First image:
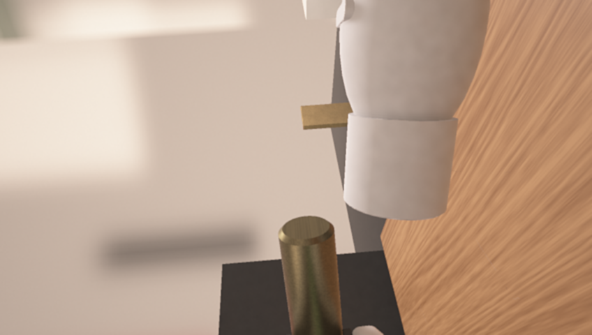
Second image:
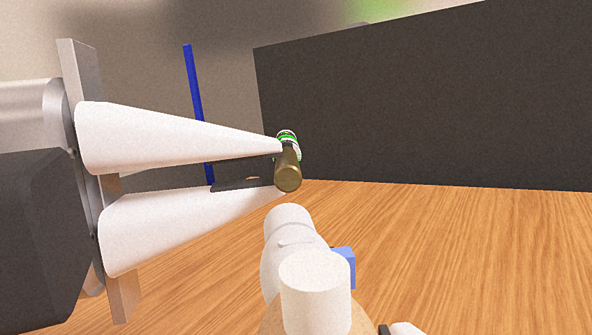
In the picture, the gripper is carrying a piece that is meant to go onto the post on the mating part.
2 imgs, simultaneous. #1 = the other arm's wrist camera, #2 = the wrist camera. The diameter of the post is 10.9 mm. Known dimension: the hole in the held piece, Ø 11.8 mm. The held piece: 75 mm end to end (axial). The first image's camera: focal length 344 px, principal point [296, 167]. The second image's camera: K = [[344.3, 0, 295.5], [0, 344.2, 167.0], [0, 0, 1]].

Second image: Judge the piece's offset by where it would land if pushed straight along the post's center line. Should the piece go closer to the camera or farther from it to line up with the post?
Closer

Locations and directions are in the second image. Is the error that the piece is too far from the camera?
Yes

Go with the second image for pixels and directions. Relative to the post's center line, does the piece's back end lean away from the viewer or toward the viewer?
Away

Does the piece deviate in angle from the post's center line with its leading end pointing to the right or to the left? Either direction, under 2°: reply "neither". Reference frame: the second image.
Left

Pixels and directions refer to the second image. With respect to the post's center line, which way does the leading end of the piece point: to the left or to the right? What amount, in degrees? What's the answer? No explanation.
Left, 5°
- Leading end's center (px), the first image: [393, 202]
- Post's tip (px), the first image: [305, 226]
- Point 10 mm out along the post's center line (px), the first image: [300, 178]
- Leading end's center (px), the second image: [287, 224]
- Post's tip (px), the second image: [287, 179]
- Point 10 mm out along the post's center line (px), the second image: [288, 185]
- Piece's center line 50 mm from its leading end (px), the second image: [310, 321]
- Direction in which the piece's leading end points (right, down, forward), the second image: [-0.13, -0.30, 0.95]
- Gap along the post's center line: 3.9 mm
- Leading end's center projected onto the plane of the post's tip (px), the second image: [287, 221]
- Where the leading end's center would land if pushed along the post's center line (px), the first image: [393, 221]
